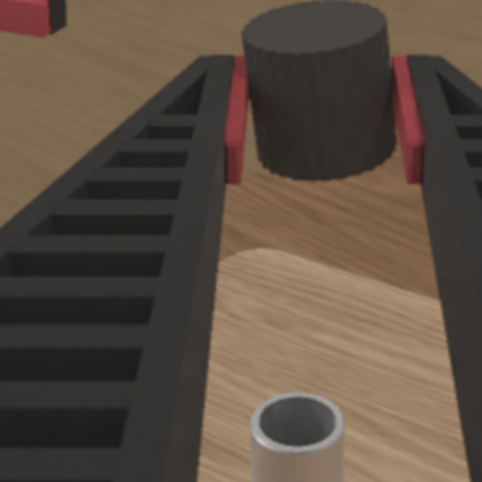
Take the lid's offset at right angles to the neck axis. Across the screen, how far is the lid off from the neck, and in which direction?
4 mm to the right

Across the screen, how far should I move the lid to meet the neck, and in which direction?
4 mm to the left

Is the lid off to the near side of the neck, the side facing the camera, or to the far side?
far

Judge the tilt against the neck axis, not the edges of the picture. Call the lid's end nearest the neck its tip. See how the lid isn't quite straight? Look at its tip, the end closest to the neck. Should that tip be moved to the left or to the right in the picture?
Left

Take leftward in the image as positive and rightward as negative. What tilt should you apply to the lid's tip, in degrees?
6°
